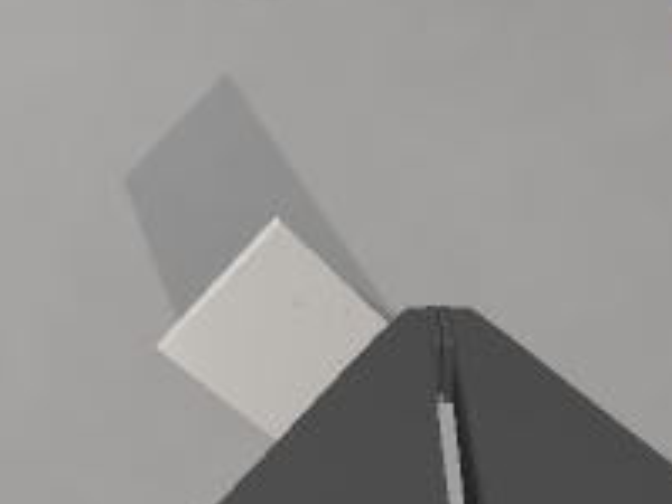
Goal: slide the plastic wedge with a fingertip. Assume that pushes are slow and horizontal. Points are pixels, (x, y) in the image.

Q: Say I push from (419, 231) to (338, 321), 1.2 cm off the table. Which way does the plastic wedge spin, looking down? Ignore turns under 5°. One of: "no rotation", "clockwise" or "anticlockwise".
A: clockwise
